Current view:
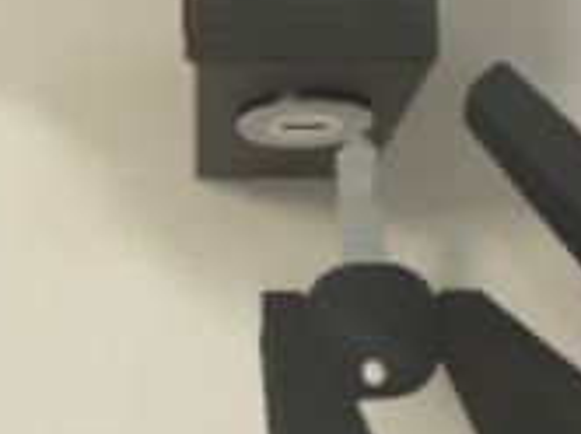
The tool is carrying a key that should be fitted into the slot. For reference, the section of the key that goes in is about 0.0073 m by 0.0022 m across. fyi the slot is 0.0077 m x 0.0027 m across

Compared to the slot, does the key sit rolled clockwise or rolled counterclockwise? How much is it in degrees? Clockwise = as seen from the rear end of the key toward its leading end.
Can't tell exactly from this view: probably between 23.0 degrees clockwise and 15.0 degrees counterclockwise. I'd look again from closer, or from another side.
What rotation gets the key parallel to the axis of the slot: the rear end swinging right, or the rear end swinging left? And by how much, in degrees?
2.1 degrees left
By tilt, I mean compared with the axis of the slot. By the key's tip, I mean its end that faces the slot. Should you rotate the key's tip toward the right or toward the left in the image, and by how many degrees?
Toward the right, 2.1°
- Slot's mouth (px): (304, 126)
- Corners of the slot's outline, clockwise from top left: (283, 124), (328, 123), (326, 128), (281, 129)
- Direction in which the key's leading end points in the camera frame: [-0.05, -0.99, 0.13]
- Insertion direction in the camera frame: [-0.01, -0.99, 0.13]
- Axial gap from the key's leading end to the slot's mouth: 2.6 mm
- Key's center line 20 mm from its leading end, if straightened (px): (360, 252)
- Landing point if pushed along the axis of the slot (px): (355, 123)
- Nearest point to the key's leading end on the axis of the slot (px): (305, 141)
